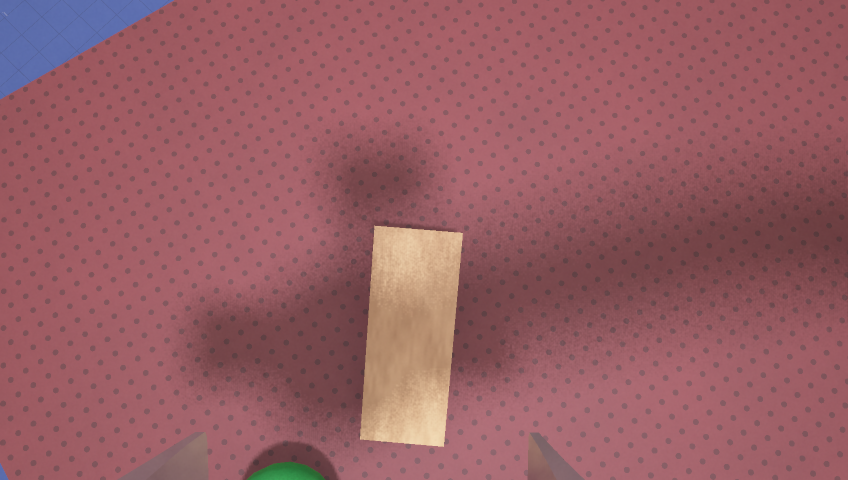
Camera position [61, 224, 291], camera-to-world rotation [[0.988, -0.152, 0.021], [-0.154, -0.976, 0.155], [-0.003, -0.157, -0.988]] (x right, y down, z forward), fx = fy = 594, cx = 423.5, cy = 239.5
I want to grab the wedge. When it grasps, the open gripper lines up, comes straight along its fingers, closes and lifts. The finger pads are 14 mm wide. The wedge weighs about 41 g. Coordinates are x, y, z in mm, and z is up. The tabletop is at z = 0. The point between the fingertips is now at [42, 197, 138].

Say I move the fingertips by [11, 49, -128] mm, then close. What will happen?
It's held firmly, and lifts cleanly.

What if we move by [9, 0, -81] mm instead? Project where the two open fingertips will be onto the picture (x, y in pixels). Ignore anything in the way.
[309, 410] and [515, 410]

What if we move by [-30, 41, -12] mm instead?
[99, 311] and [386, 312]

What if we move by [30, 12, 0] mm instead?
[322, 387] and [637, 388]

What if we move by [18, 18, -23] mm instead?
[291, 368] and [563, 369]
